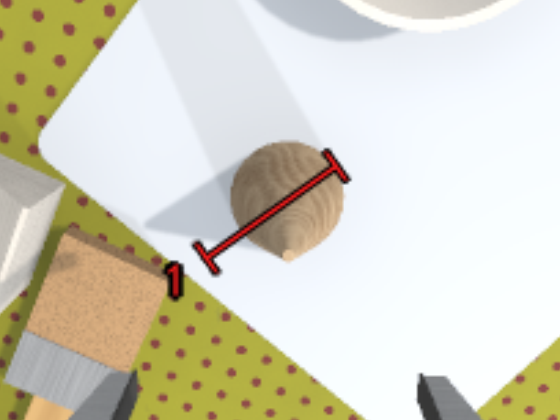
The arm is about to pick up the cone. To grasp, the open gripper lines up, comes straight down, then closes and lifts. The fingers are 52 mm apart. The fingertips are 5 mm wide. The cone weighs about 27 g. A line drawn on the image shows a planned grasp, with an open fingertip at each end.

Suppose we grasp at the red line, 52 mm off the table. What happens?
A finger catches its edge, and pushes it aside.
